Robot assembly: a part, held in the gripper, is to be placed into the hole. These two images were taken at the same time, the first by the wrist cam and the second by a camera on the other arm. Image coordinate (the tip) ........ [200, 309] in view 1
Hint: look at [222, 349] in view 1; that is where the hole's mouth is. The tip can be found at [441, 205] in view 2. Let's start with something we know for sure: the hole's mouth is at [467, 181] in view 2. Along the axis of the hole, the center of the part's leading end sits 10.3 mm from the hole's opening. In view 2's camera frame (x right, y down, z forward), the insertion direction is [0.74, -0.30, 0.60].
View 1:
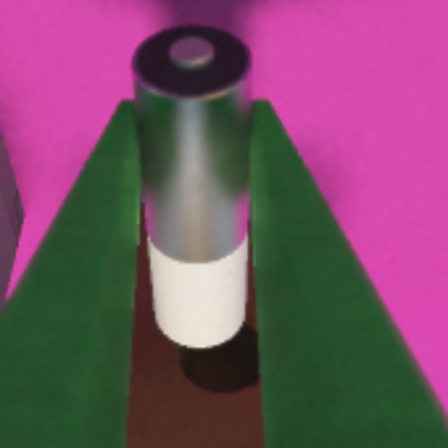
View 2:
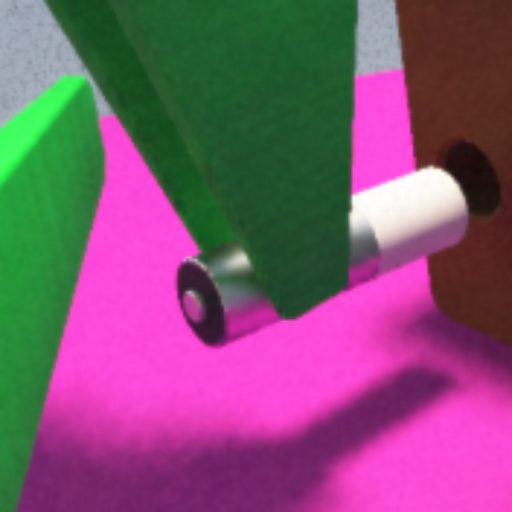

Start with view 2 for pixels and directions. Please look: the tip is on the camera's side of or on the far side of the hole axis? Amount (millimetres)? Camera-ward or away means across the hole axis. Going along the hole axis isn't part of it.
camera's side, 3.2 mm
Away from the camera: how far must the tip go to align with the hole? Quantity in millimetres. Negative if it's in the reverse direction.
+3.2
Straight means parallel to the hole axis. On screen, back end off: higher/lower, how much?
Higher, 2°
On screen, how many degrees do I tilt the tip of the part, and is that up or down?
2°, up
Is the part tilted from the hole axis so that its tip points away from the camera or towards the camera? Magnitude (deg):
away, 3°
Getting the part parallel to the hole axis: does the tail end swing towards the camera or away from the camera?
away
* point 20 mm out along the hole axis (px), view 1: [225, 269]
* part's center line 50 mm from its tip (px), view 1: [191, 57]
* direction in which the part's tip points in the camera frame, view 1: [0.02, 0.73, 0.68]
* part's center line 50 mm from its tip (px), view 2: [199, 304]
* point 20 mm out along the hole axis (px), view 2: [386, 219]
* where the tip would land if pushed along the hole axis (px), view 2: [481, 186]
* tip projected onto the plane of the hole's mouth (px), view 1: [199, 348]
